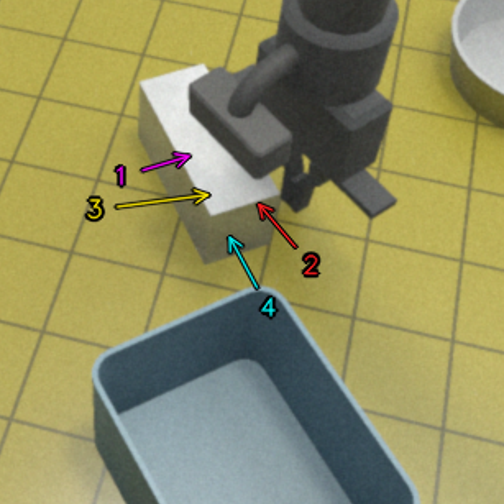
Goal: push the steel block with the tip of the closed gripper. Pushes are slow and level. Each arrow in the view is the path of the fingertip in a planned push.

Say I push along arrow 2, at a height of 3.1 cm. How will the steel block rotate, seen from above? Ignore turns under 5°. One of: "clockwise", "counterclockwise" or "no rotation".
no rotation
